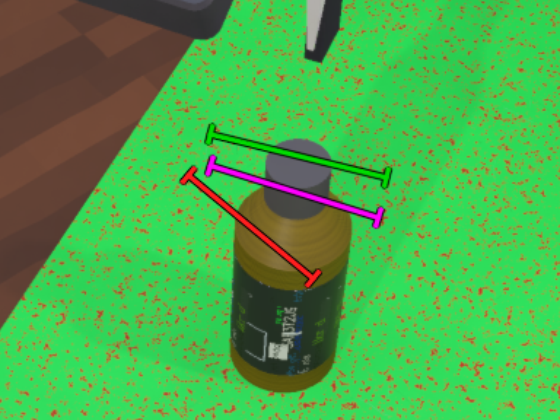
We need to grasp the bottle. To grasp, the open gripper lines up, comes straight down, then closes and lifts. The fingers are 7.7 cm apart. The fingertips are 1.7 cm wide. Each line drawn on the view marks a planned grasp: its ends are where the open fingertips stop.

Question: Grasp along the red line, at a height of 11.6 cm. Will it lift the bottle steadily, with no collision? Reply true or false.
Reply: false
